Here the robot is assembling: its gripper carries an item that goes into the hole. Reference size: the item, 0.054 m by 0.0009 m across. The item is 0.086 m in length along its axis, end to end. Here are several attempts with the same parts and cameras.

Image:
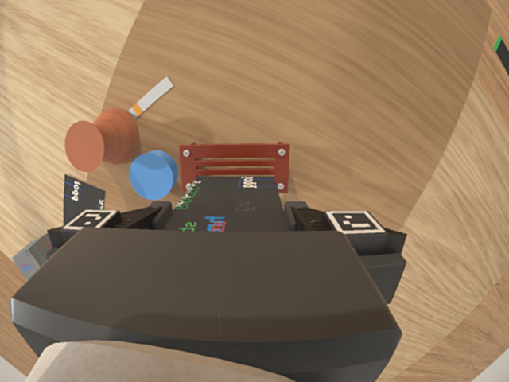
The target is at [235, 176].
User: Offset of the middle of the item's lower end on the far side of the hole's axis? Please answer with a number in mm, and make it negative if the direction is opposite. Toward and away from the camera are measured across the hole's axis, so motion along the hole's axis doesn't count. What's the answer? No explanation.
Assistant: 0.0

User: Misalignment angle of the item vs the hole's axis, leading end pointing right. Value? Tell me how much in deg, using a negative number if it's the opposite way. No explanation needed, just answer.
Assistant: 0

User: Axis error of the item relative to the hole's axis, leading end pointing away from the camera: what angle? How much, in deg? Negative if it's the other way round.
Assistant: 0

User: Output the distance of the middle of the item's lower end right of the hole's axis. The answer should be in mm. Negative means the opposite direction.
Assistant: 0.0

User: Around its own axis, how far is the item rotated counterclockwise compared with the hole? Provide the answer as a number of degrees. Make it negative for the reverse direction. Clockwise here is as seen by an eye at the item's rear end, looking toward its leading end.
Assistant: 0

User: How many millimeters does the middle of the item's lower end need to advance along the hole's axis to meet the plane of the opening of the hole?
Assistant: 0.3 mm

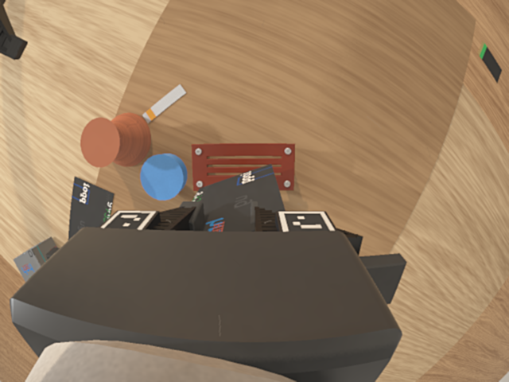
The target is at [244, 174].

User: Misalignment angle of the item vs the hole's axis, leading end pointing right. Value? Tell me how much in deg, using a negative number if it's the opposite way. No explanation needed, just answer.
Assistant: 0

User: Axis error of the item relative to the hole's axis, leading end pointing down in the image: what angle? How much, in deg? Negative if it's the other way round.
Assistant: -7

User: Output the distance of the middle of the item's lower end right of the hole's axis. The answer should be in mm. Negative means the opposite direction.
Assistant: -6.3

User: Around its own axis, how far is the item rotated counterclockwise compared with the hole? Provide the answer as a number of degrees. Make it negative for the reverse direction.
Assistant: +19

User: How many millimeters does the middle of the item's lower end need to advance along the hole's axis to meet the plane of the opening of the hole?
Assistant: Can't tell exactly when looking along the axis: roughly 0 to 18 mm. A look from the side would help.
